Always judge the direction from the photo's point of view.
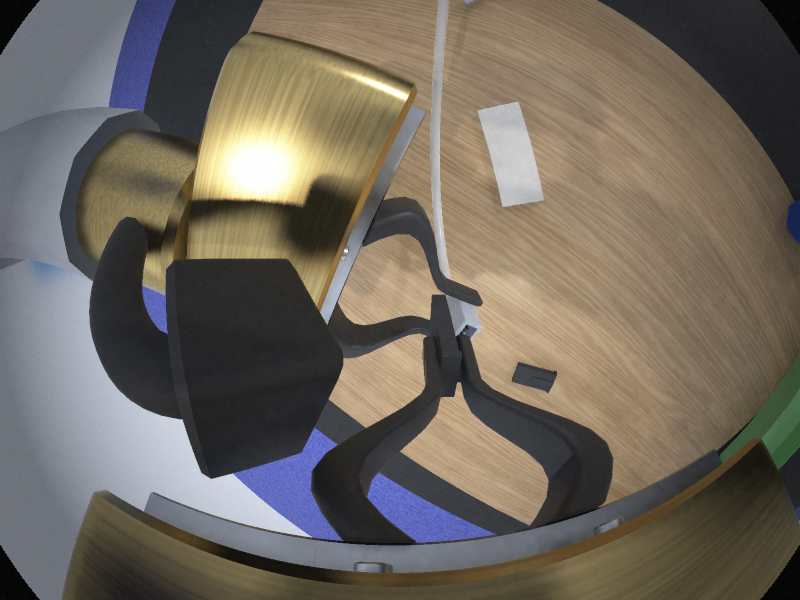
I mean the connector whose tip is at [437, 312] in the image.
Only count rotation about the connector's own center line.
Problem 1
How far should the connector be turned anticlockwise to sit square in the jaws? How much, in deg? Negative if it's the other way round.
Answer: +1
